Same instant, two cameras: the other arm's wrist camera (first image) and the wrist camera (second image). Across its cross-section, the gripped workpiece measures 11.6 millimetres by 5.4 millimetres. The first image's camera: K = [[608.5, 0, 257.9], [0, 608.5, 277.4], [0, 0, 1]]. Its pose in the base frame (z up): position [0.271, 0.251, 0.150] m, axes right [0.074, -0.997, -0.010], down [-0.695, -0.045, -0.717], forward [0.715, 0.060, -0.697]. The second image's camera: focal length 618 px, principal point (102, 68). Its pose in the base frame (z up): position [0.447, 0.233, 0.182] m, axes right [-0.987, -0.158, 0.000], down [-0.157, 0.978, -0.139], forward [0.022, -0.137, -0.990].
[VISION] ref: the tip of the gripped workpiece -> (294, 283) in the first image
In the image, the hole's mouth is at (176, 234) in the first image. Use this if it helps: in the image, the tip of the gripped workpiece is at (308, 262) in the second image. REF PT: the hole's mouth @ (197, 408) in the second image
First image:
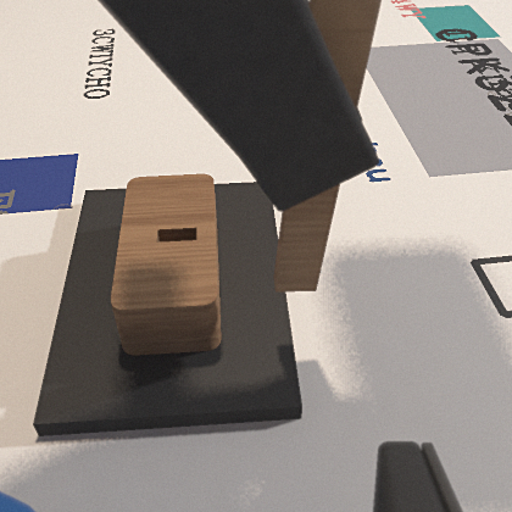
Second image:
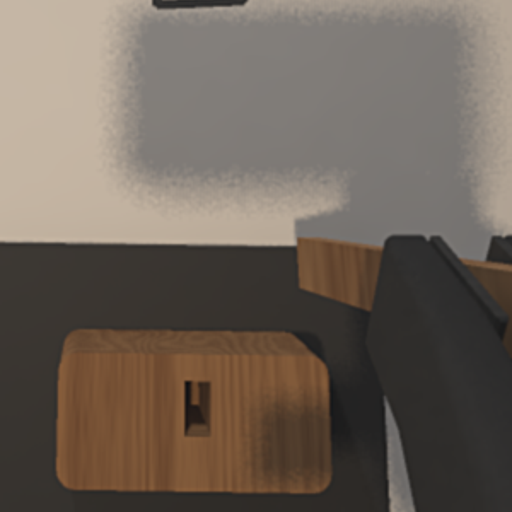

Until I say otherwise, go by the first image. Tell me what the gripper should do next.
Swing the gripped workpiece's rear end 3.5 degrees left and 7.9 degrees away from the camera, pivoting on its tip. Shift the gripped workpiece 34 mm left and 27 mm away from the camera. Then push it straight in.
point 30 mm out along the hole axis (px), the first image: (165, 152)
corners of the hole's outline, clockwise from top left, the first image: (157, 229), (196, 227), (196, 240), (156, 242)
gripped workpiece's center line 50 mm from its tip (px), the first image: (319, 144)
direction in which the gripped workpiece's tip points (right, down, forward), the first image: [-0.06, 0.62, 0.78]
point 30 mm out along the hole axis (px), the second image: (221, 473)
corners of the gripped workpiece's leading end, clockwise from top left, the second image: (296, 237), (317, 237), (321, 287), (299, 287)
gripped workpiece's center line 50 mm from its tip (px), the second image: (451, 295)
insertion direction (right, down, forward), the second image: [0.00, 0.14, 0.99]
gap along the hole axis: 2 mm
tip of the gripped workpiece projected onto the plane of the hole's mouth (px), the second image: (306, 260)
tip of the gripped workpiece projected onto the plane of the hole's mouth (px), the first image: (294, 288)
